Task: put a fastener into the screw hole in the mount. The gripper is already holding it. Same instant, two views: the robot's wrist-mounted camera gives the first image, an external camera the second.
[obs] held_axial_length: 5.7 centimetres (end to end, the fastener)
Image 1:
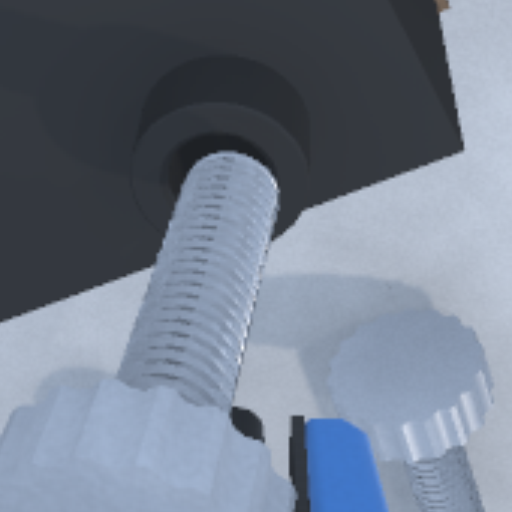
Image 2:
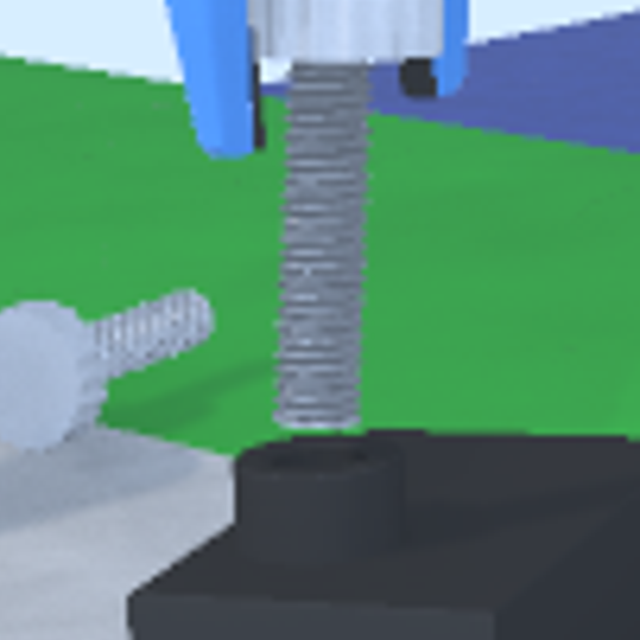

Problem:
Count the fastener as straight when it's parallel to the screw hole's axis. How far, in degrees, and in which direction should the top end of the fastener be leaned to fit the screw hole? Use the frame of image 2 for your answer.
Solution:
5.0° to the left

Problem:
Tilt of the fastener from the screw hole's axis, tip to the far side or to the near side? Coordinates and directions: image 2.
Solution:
near side

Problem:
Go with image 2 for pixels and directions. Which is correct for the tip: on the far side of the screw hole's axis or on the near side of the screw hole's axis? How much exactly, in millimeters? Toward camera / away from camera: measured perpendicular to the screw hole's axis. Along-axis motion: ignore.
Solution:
3.2 mm to the near side

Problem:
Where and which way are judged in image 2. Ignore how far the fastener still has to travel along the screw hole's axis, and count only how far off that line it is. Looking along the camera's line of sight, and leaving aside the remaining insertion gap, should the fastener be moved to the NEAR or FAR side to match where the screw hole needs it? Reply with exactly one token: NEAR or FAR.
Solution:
FAR
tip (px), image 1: (232, 190)
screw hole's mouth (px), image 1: (218, 181)
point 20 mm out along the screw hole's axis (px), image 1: (206, 285)
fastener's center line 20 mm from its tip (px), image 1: (201, 297)
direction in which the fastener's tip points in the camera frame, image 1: [0.18, -0.40, 0.90]
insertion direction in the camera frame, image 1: [0.07, -0.41, 0.91]
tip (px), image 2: (316, 422)
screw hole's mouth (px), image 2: (317, 454)
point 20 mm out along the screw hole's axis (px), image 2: (310, 307)
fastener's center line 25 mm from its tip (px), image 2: (323, 232)
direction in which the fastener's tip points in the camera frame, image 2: [0.00, 0.96, 0.29]
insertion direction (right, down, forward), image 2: [0.10, 0.93, 0.35]
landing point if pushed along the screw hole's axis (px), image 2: (318, 460)
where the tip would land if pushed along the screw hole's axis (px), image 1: (235, 166)
